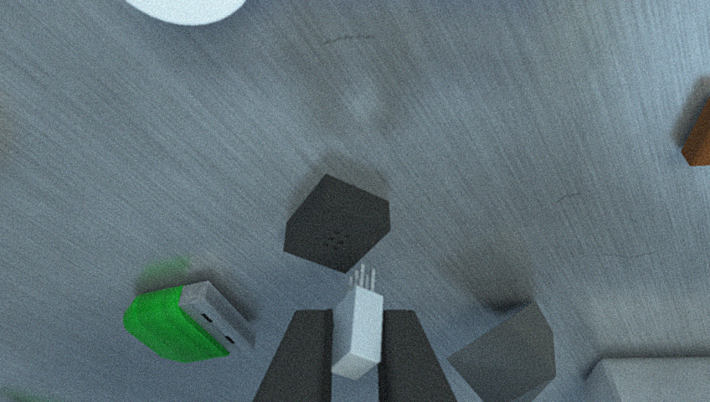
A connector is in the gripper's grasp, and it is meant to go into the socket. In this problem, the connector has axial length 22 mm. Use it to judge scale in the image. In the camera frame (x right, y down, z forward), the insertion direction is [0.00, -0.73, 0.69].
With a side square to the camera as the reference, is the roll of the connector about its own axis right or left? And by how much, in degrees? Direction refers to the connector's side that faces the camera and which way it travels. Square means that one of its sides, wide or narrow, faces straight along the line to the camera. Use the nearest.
27° right

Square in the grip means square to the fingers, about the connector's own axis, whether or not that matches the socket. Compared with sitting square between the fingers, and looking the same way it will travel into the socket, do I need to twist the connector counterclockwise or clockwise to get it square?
counterclockwise

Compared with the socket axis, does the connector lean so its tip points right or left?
Right

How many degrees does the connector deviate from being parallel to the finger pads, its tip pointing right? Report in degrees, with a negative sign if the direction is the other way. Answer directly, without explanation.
+4

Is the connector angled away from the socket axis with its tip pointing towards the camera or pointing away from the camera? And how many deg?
3° away

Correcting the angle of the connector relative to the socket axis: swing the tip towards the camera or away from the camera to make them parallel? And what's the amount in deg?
3° towards

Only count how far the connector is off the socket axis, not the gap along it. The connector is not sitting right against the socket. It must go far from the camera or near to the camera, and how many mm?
Far from the camera, by 3 mm.

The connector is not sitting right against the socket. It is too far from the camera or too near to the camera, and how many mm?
Too near to the camera, by 3 mm.
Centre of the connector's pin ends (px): (361, 273)
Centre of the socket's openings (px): (335, 241)
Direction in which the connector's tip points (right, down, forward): [0.07, -0.69, 0.72]
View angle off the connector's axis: 52°
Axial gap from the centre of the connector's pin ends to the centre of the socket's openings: 11 mm
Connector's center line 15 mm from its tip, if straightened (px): (362, 337)
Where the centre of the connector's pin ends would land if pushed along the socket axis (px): (361, 233)
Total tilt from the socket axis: 5°
